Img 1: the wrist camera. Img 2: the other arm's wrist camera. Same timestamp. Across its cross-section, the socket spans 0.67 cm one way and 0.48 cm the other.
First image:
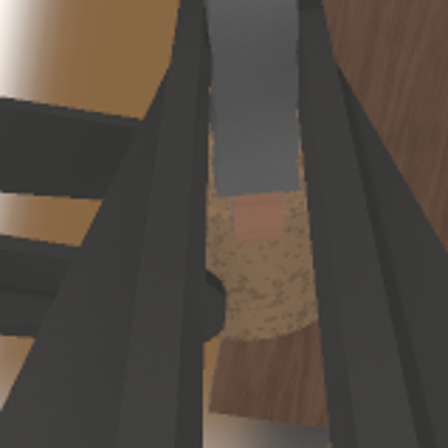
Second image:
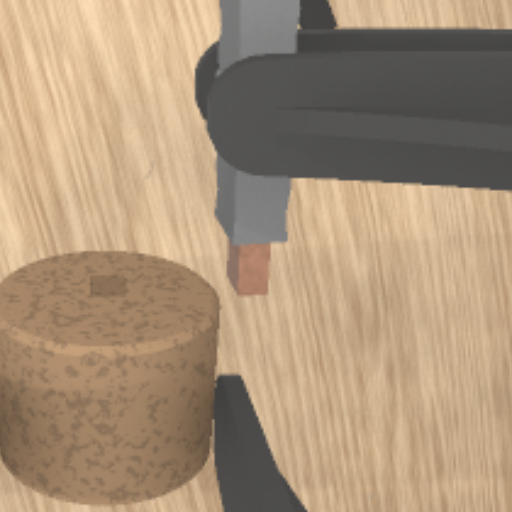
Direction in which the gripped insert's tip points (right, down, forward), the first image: [0.01, 0.91, 0.42]
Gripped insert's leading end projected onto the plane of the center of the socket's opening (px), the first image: (257, 233)
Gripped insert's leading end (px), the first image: (257, 231)
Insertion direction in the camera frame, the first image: [-0.03, 0.90, 0.44]
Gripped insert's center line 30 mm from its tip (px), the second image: (256, 73)
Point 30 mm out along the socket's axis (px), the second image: (108, 69)
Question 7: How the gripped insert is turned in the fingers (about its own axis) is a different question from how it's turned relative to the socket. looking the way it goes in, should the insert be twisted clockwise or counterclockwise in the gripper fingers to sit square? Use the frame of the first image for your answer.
clockwise
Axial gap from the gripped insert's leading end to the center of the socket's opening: 0.3 mm
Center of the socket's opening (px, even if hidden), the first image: (261, 150)
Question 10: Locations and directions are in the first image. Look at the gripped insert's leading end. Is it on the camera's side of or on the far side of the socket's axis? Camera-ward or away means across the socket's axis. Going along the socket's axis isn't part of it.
Camera's side
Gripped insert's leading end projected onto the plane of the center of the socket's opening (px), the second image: (246, 287)
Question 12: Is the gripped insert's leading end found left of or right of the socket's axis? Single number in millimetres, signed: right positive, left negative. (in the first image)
-0.3
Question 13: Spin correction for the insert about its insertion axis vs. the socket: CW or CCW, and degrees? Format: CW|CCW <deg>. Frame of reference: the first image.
CW 7
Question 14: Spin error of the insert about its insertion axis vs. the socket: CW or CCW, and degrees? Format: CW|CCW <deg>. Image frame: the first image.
CCW 7
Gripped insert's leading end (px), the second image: (246, 285)
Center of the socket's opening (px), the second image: (107, 285)
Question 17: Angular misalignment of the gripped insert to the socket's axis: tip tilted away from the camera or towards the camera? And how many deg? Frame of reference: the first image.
Towards, 1 degree
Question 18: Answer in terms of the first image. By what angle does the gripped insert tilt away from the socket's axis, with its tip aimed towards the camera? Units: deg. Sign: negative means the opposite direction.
+1
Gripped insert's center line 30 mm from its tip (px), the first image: (250, 25)
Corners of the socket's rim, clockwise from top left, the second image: (90, 275), (124, 275), (125, 296), (90, 296)
